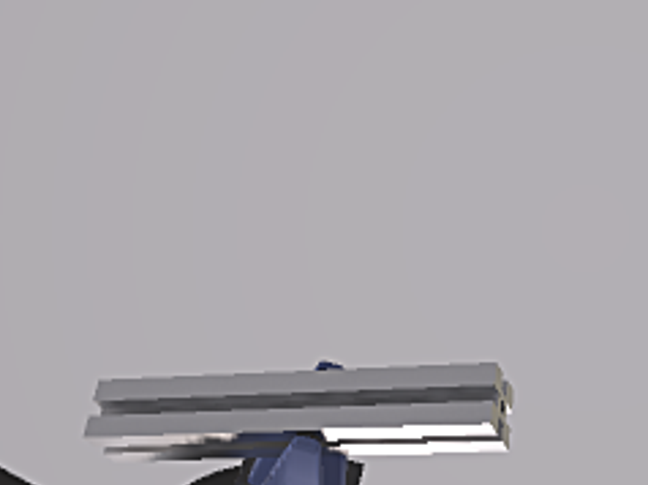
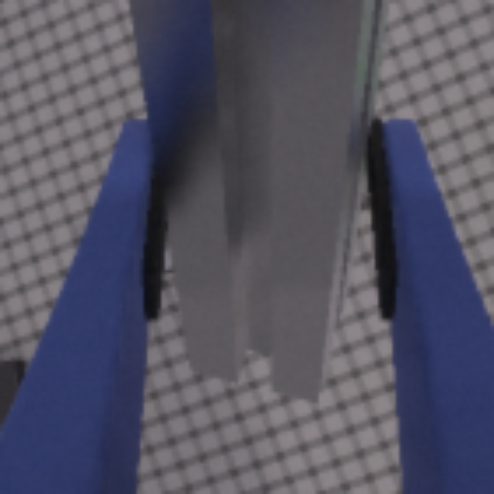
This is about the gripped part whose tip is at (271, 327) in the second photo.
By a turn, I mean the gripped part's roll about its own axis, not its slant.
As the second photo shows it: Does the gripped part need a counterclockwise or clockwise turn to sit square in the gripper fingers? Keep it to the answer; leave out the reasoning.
Counterclockwise
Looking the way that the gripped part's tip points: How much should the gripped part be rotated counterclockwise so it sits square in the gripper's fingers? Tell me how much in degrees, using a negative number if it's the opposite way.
15
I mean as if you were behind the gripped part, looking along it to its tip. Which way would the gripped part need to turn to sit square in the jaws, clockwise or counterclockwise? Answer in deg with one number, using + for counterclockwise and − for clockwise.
15
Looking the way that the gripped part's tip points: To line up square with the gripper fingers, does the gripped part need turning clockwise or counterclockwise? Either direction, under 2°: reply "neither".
Counterclockwise
